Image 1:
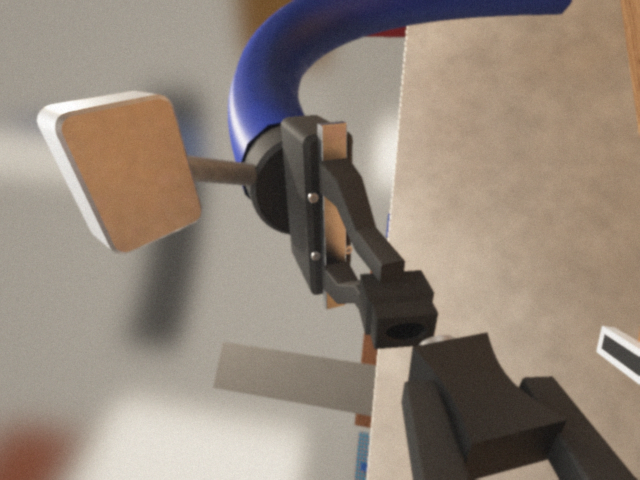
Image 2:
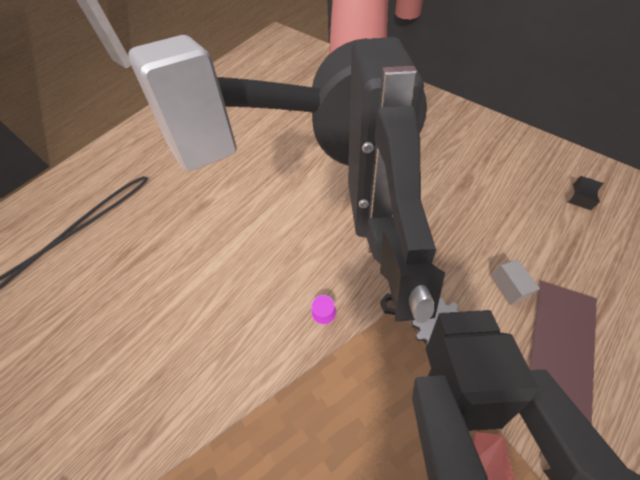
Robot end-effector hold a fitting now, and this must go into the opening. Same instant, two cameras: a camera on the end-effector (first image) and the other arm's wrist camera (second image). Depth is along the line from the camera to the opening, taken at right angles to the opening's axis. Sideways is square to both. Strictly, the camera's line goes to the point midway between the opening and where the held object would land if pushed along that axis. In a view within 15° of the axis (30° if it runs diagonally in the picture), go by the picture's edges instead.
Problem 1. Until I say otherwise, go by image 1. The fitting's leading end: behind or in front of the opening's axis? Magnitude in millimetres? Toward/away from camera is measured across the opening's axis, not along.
In front, 2.9 mm

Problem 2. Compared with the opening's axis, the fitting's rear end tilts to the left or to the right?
Right

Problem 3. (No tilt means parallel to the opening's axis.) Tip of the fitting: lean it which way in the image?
Right

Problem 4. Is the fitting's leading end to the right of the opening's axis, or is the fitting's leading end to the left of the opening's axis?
Right

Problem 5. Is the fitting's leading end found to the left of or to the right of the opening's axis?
Right
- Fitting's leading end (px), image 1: [436, 343]
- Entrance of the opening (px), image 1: [405, 332]
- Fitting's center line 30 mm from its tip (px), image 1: [506, 443]
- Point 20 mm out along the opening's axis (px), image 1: [427, 385]
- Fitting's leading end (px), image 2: [424, 311]
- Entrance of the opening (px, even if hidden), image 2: [455, 330]
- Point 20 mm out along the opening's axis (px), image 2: [435, 277]
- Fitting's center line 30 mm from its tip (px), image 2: [400, 253]
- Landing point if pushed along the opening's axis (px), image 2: [433, 340]
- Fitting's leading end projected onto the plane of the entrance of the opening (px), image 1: [424, 318]
